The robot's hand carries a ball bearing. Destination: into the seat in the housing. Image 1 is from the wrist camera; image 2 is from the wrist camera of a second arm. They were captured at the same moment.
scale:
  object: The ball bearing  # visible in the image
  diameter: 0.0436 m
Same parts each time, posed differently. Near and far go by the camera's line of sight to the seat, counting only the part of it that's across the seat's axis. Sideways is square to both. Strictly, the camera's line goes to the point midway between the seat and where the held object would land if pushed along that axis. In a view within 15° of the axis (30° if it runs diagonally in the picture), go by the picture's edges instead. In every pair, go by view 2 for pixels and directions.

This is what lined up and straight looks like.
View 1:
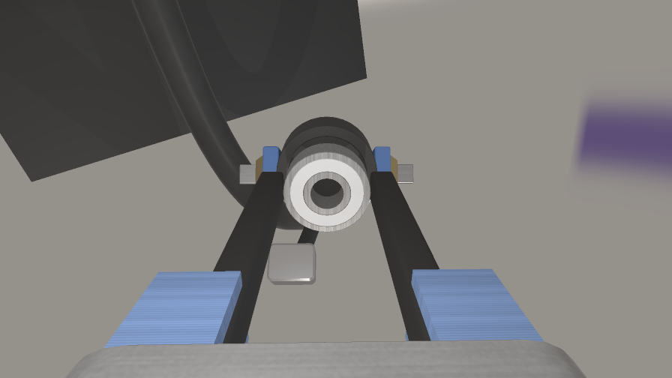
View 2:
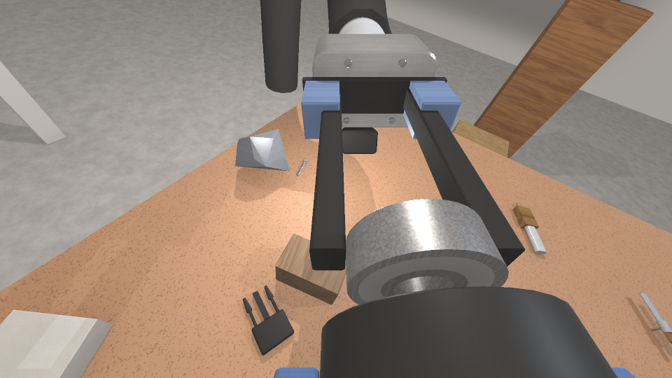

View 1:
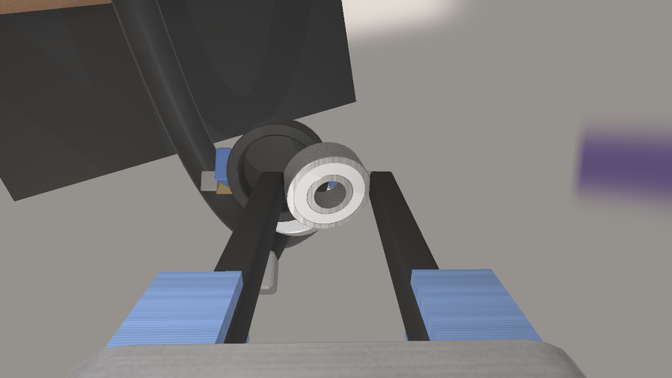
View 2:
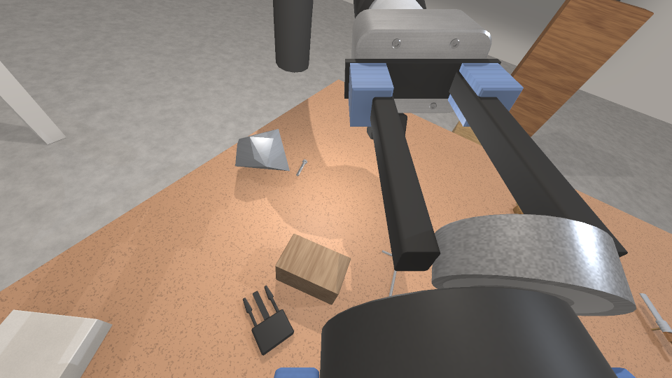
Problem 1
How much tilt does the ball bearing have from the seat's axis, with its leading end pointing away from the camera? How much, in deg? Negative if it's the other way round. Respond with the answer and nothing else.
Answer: 7
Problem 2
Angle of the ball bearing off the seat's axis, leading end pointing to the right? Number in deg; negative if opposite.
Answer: -19
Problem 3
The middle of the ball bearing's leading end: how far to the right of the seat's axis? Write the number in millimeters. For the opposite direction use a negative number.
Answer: 22.1
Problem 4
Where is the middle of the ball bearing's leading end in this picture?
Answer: (514, 296)
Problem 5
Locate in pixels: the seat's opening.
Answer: (433, 331)
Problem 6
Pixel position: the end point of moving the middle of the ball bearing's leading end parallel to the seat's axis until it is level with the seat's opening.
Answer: (533, 331)
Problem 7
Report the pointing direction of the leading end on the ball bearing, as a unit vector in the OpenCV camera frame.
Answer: [-0.22, 0.85, -0.47]
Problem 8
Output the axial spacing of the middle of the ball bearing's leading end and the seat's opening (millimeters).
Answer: 8.8 mm
